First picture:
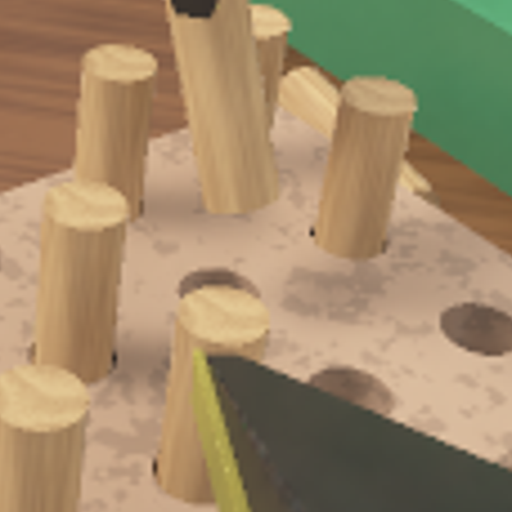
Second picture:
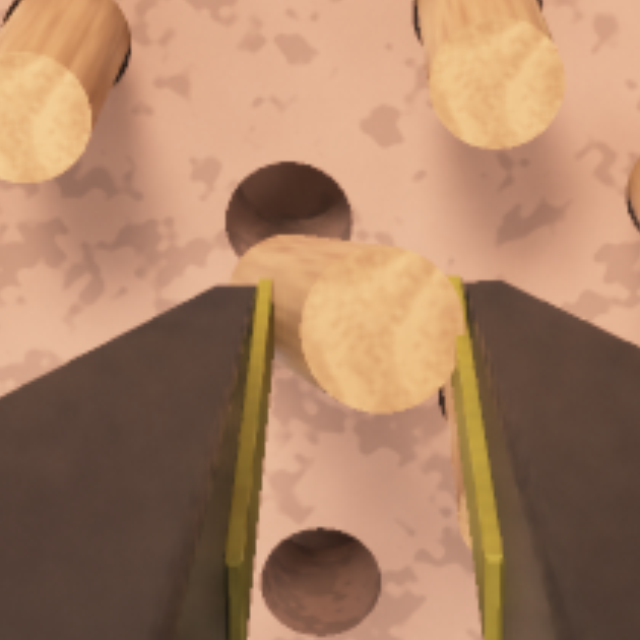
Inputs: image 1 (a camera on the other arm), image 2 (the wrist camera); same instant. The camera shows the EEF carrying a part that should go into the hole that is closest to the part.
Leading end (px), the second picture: [290, 297]
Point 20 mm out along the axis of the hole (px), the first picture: [240, 150]

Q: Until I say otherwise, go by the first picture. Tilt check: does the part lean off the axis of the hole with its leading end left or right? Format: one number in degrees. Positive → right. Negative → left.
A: +17

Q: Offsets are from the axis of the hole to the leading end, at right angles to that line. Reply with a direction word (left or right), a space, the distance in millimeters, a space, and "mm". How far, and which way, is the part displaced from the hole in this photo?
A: right 0.9 mm

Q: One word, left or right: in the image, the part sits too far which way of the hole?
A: right
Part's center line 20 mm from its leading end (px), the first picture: [212, 30]

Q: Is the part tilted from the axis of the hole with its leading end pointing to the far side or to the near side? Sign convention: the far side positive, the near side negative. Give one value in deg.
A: -11

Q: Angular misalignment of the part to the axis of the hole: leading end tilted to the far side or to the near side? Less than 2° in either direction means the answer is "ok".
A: Near side
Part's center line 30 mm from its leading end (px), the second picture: [365, 323]
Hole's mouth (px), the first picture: [219, 293]

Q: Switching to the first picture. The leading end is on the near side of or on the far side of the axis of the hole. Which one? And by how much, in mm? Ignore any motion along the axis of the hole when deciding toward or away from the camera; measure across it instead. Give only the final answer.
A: Far side, 0.4 mm
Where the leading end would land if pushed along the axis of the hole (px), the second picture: [295, 234]
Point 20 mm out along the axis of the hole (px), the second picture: [280, 319]
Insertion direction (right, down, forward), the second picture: [-0.02, -0.27, 0.96]
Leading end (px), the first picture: [242, 198]
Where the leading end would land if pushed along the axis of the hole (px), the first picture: [227, 292]
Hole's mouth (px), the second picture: [289, 222]
